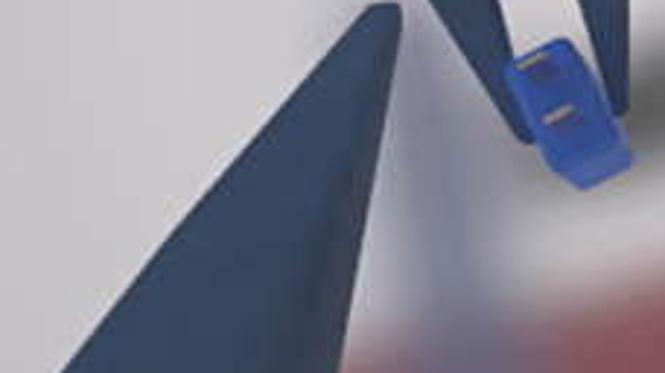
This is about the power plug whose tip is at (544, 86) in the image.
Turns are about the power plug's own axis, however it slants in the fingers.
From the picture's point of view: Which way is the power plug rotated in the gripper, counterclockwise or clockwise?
Counterclockwise
